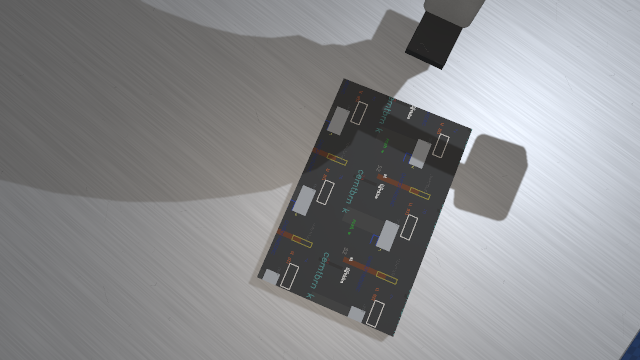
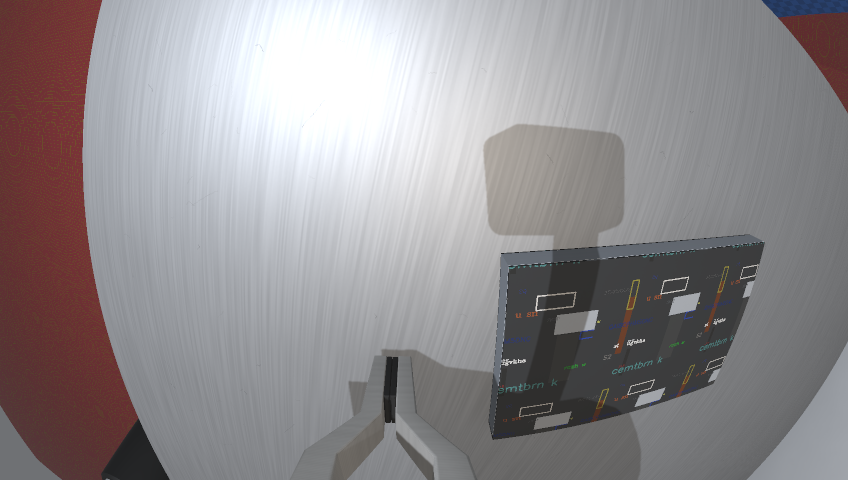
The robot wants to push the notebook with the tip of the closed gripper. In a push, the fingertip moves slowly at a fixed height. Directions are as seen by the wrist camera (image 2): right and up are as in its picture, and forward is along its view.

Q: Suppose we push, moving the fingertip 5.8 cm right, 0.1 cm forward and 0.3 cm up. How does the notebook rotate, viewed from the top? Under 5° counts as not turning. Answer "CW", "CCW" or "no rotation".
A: no rotation

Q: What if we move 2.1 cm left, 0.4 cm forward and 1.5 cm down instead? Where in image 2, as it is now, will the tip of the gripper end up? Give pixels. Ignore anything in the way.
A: (346, 396)
